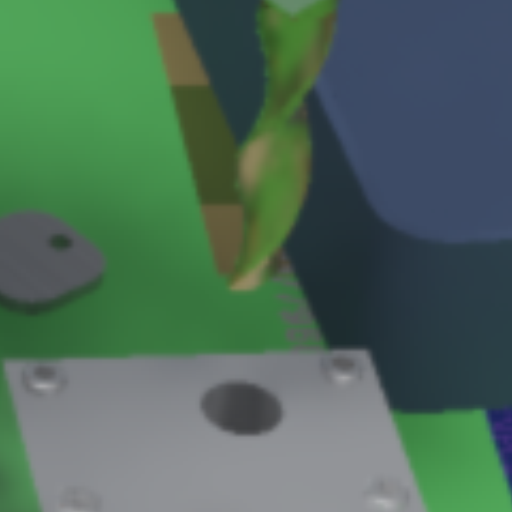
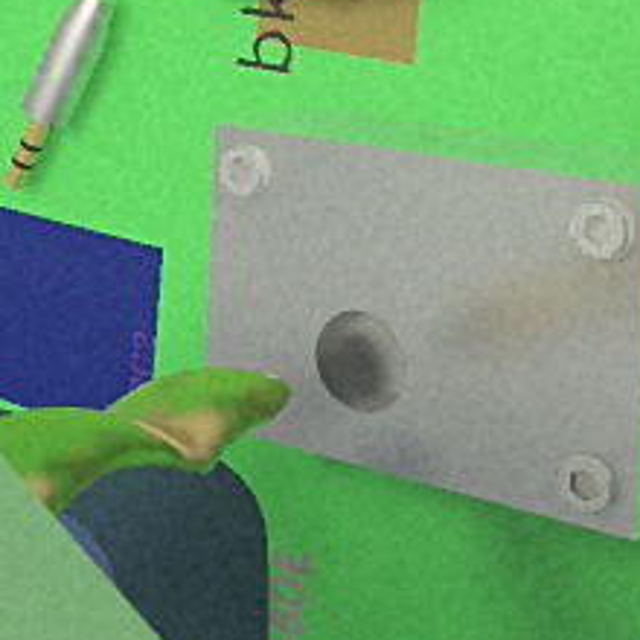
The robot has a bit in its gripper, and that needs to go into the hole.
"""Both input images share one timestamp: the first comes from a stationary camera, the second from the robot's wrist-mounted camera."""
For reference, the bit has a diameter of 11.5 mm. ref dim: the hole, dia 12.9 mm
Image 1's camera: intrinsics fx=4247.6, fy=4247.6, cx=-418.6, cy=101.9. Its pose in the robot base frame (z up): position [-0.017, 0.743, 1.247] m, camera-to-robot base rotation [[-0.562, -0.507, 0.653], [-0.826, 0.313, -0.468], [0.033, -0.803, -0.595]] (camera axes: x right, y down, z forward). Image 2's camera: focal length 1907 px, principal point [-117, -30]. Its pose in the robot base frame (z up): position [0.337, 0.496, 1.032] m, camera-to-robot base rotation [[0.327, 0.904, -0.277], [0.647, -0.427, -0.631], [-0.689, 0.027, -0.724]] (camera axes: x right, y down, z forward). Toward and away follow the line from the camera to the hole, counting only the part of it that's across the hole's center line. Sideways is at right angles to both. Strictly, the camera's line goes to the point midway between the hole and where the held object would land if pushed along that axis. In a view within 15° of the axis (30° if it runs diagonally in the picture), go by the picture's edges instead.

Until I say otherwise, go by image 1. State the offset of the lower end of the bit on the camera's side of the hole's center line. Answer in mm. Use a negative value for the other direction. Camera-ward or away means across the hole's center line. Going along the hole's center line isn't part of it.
0.6
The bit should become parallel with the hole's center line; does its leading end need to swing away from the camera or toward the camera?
Toward
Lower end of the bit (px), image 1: [254, 272]
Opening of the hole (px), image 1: [241, 408]
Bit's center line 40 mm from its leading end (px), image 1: [288, 67]
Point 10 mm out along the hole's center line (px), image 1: [250, 359]
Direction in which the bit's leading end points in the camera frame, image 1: [-0.02, 0.78, 0.63]
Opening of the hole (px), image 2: [360, 361]
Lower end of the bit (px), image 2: [251, 404]
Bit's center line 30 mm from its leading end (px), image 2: [96, 450]
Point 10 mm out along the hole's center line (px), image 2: [318, 375]
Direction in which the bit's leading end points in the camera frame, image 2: [0.68, 0.01, 0.73]
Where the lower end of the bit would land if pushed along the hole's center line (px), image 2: [371, 363]
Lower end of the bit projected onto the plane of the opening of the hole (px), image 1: [232, 409]
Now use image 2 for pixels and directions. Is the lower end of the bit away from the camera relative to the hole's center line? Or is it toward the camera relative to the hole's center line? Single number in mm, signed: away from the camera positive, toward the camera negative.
-1.4
